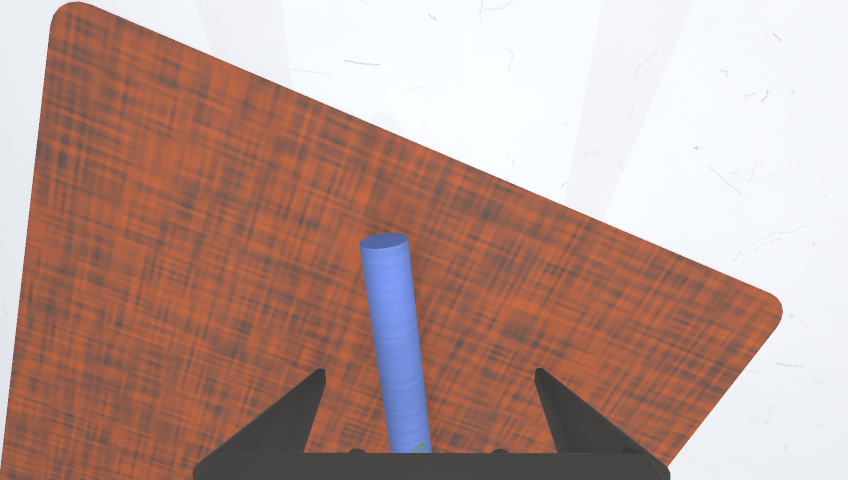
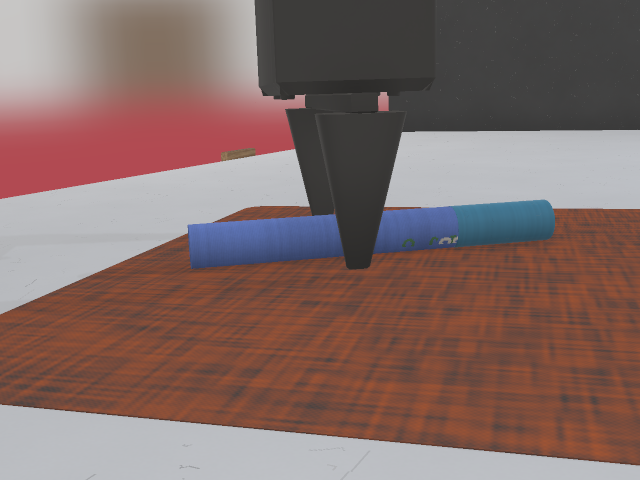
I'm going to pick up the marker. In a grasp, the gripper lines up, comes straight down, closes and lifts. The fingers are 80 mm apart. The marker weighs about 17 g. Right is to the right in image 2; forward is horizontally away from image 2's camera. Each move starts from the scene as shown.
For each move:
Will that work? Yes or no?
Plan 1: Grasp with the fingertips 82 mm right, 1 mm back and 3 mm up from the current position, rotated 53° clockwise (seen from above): No
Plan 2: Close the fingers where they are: Yes
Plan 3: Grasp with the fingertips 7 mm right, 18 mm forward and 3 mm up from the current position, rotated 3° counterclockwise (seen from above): Yes
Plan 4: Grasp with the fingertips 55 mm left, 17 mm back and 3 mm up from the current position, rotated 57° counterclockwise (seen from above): No
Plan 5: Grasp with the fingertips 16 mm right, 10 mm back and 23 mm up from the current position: No
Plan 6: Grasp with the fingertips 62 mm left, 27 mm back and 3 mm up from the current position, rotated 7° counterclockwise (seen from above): No
